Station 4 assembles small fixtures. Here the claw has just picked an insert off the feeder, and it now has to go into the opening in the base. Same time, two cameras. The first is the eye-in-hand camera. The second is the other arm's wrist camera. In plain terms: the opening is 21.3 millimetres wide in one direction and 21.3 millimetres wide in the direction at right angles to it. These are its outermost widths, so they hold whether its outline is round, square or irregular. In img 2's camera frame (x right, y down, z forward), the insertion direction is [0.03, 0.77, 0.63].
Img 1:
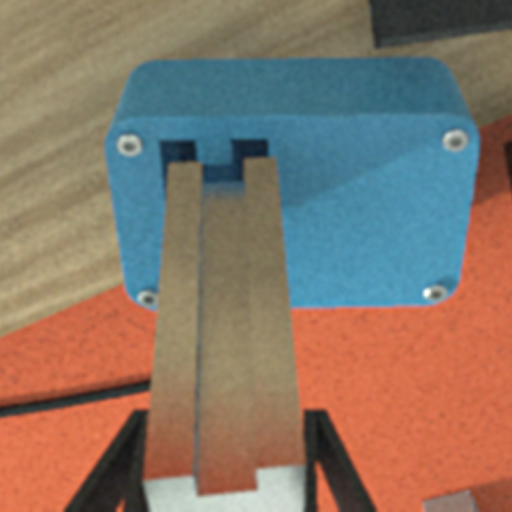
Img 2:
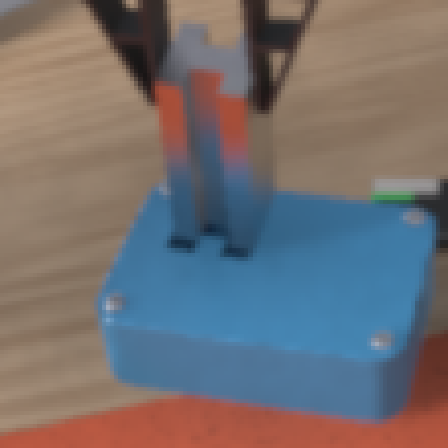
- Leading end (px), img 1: (225, 196)
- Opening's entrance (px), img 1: (216, 181)
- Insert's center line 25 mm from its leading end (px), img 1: (226, 316)
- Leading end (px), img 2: (225, 213)
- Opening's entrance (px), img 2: (219, 225)
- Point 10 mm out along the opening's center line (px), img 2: (215, 194)
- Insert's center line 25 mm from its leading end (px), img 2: (219, 143)
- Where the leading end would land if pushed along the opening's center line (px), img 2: (227, 226)
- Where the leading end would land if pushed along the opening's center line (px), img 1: (226, 181)

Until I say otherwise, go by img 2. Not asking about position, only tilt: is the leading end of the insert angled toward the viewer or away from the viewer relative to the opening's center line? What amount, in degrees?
Away, 9 degrees

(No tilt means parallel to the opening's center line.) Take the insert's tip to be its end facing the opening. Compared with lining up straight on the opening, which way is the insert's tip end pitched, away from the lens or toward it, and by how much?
Away from the lens, 9°

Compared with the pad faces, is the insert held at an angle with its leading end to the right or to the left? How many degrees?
Left, 5 degrees

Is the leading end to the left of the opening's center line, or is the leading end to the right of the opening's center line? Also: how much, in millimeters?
Right, 2.0 mm

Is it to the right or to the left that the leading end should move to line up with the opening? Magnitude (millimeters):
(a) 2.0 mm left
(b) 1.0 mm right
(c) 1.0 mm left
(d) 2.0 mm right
a

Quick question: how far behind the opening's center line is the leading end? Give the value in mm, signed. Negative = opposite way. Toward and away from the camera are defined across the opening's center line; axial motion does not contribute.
-0.7
